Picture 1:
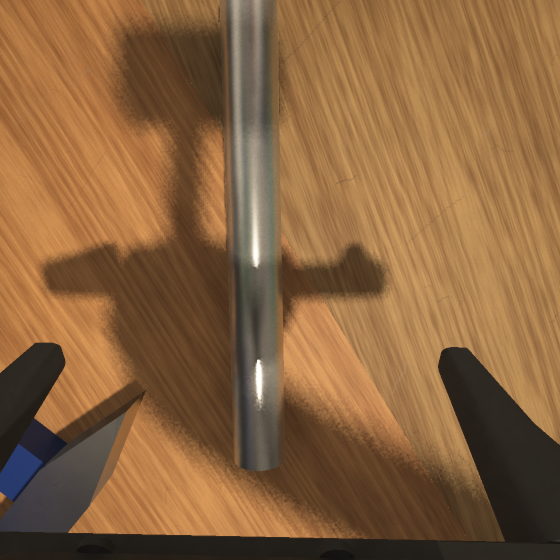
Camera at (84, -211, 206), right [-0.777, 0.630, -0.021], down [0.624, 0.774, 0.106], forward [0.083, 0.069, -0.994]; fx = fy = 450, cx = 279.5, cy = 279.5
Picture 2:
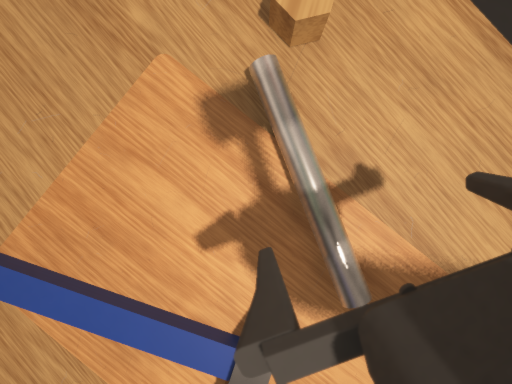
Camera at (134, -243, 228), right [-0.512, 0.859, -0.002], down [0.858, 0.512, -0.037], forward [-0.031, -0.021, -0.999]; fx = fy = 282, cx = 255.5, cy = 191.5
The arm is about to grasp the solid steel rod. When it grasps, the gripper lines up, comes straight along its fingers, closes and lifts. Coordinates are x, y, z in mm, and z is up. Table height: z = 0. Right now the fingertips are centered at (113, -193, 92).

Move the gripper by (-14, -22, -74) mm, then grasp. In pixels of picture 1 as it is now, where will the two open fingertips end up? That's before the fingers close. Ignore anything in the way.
(141, 246) and (376, 247)

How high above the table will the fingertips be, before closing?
18 mm

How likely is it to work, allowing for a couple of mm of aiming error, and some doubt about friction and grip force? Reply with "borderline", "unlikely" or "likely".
borderline

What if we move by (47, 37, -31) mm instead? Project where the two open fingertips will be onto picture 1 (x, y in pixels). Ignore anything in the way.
(78, 494) and (362, 499)

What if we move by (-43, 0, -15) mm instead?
(200, 248) and (544, 251)

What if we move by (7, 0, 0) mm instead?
(44, 370) and (418, 375)

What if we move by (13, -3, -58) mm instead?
(108, 328) and (358, 331)

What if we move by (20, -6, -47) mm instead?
(74, 340) and (341, 343)

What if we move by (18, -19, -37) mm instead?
(41, 314) and (326, 317)

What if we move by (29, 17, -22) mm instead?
(66, 433) and (375, 438)
